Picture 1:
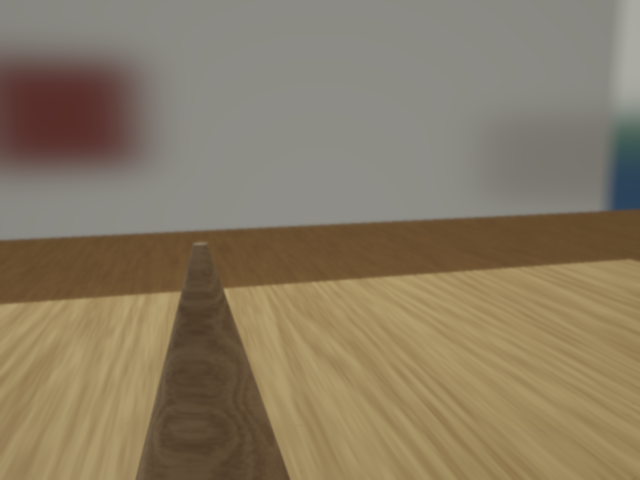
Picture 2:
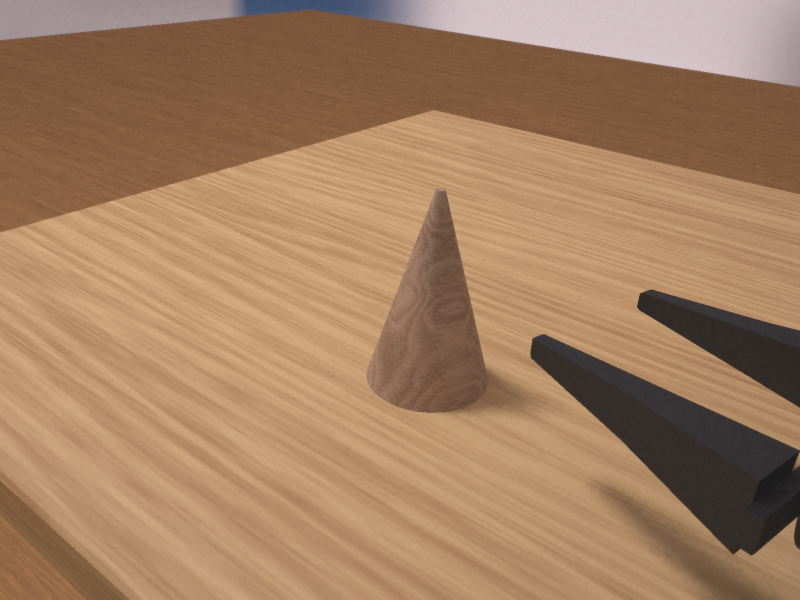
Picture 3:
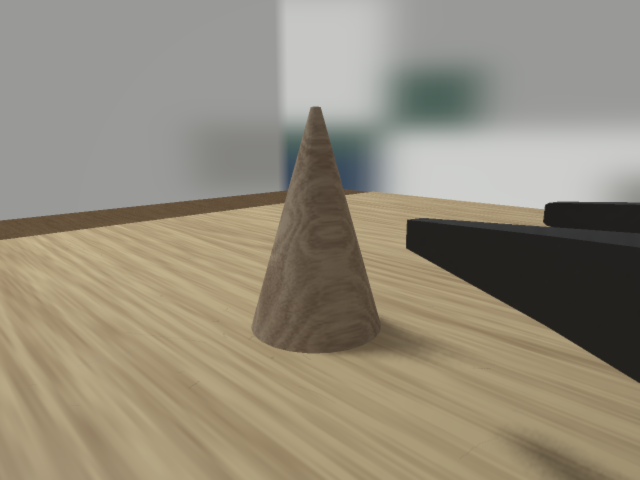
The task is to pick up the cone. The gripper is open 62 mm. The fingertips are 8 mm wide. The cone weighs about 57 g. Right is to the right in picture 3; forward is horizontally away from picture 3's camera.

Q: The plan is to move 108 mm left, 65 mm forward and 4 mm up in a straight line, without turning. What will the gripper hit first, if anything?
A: The cone
